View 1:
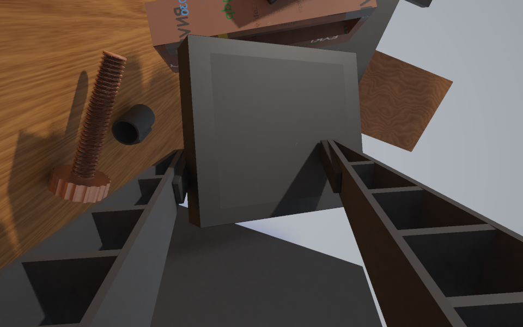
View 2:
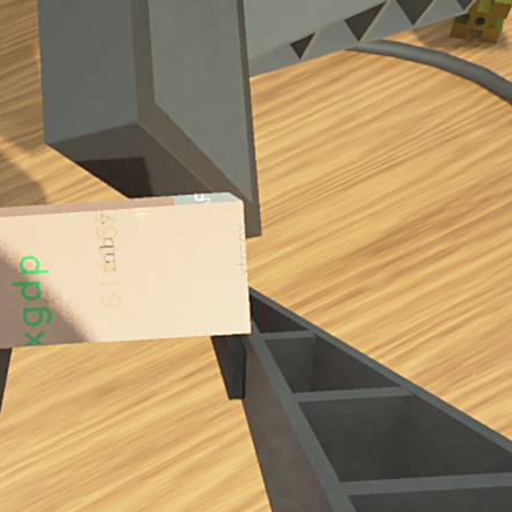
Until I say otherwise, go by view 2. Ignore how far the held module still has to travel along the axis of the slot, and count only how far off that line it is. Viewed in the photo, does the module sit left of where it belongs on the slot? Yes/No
No
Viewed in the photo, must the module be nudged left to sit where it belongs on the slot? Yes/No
Yes
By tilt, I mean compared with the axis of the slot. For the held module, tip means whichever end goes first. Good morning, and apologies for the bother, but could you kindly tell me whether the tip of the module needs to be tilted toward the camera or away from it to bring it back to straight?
Away
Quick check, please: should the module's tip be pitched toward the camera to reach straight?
No
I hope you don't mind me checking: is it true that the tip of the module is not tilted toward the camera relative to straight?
No
